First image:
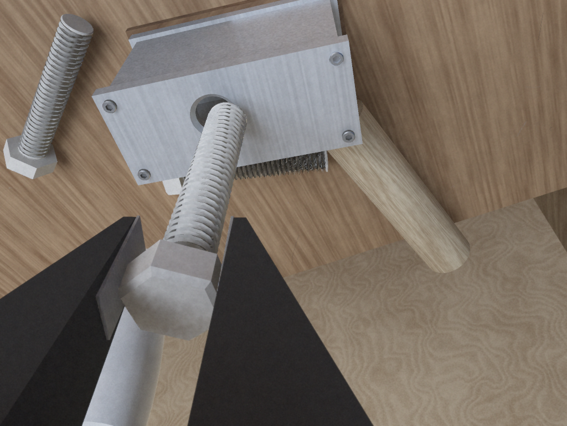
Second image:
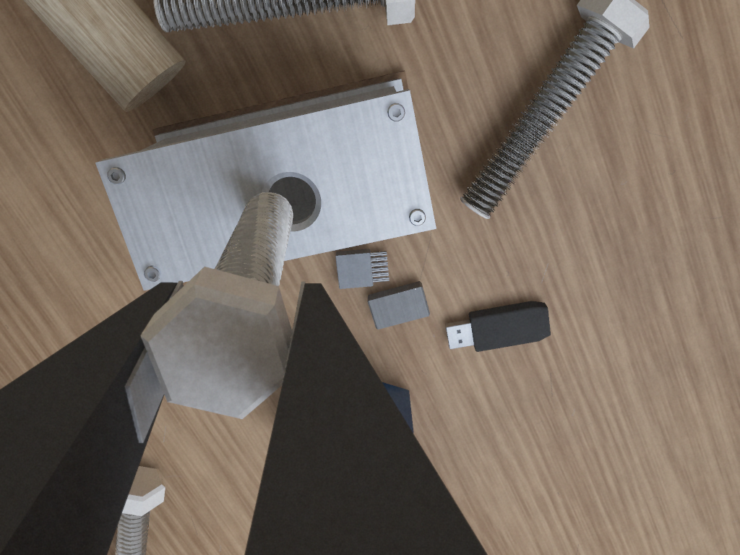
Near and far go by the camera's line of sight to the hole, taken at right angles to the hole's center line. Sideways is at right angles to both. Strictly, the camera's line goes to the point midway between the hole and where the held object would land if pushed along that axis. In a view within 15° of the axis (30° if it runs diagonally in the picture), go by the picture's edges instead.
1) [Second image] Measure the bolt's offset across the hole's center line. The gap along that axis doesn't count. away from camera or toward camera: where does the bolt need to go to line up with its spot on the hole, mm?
toward camera, 5.4 mm
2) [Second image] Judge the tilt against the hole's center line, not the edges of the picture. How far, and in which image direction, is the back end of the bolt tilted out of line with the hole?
3° to the right
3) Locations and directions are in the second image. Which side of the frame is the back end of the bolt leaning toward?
Right
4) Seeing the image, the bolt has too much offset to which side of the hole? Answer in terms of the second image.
The left
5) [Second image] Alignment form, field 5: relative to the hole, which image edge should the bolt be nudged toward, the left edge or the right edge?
Right edge
